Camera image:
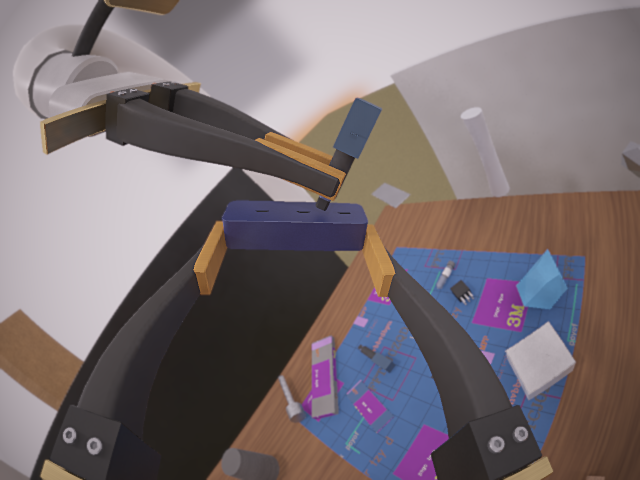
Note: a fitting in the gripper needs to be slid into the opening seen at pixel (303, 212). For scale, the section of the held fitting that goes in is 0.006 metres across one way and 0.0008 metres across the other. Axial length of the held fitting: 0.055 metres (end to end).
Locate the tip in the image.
(320, 208)

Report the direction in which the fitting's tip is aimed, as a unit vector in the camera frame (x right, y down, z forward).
[-0.37, 0.75, 0.55]

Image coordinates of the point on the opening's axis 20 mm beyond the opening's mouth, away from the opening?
(305, 173)

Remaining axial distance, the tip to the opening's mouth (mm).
2.1 mm

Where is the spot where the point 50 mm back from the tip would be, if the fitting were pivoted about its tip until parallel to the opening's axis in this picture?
(328, 103)

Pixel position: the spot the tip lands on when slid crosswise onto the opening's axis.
(303, 208)

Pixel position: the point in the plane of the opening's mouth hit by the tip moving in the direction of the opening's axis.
(319, 212)

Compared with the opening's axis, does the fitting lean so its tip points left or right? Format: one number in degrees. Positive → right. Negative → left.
-17.8

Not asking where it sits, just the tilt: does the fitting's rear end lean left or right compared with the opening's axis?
right

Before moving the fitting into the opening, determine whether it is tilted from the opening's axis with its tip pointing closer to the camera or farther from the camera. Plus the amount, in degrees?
farther, 1.9°

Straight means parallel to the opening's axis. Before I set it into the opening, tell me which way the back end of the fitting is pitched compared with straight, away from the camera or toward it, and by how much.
Toward the camera by 1.9°

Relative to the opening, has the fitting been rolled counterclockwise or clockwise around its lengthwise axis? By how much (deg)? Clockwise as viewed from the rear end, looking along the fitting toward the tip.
Hard to tell from this view: somewhere between 37.0° clockwise and 1.0° counterclockwise. A closer look or another angle would help.

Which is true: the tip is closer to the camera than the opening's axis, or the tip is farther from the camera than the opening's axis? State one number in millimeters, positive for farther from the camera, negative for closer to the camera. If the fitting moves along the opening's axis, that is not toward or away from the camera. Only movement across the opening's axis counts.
0.5
